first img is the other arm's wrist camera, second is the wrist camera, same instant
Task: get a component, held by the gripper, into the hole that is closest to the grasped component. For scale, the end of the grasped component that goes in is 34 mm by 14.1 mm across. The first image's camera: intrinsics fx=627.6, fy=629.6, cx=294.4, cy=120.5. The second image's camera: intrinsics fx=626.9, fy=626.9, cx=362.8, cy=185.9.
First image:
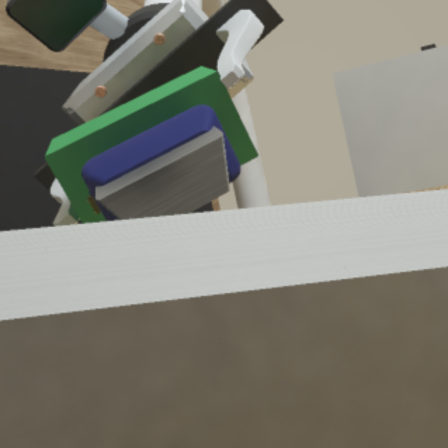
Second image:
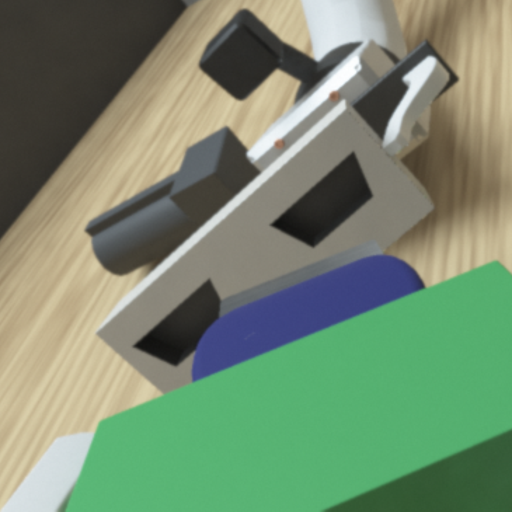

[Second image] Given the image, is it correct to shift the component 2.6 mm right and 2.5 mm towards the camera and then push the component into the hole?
Not yet. Tilt the component's back end 8° left, pivoting on its tip. Turn it 22° counterclockwise, as seen from its back end. Then make that move, and push it straight in.
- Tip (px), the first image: (174, 191)
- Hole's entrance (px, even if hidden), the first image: (157, 333)
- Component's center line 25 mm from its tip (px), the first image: (163, 170)
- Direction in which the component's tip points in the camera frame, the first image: [0.30, 0.13, -0.95]
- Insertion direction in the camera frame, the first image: [0.20, 0.23, -0.95]
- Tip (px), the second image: (309, 295)
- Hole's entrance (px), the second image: (327, 205)
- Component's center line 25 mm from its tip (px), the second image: (323, 354)
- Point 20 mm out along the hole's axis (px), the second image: (326, 225)
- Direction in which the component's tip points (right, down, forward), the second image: [-0.18, -0.24, 0.95]
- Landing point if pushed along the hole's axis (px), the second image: (318, 212)
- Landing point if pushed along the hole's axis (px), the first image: (182, 328)
